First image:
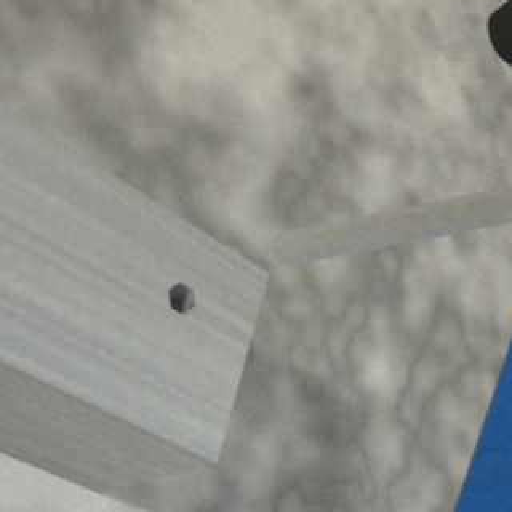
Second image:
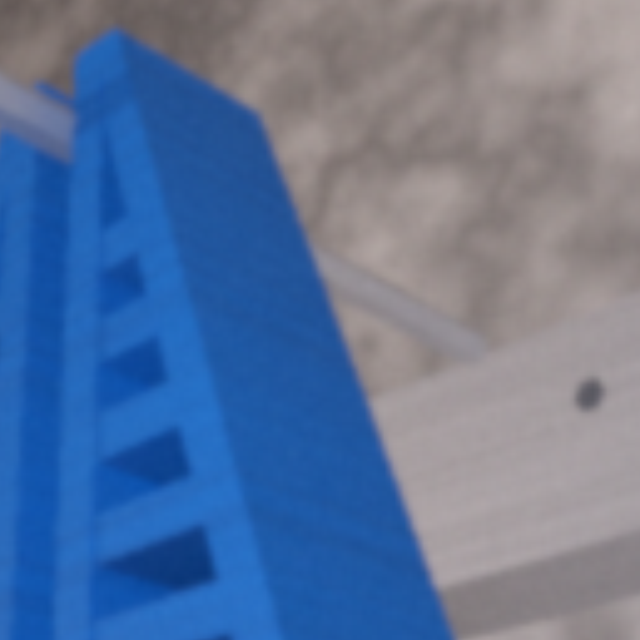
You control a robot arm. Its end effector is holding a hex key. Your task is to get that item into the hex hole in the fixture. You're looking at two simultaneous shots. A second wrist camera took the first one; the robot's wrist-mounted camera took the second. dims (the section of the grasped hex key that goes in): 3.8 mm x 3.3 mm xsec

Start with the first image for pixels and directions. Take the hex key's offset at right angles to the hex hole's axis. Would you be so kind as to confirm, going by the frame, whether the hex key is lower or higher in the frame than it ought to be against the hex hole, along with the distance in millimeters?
Higher, 1 mm
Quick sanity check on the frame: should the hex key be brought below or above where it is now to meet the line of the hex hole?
Below
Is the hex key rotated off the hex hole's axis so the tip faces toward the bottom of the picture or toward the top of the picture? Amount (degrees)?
6.8° up
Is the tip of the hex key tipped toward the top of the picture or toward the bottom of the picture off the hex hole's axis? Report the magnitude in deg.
6.8° up
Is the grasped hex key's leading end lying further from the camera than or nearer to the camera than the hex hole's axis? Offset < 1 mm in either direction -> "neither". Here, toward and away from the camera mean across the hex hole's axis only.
nearer
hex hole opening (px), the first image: (182, 298)
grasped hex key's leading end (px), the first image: (282, 249)
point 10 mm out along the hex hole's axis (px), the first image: (239, 278)
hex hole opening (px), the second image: (589, 394)
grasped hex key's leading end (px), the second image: (473, 348)
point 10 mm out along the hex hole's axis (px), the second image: (540, 368)
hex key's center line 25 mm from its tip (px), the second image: (332, 274)
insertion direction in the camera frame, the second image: [0.74, 0.38, 0.56]
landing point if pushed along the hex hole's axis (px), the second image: (574, 401)
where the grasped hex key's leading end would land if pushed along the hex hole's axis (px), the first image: (168, 291)
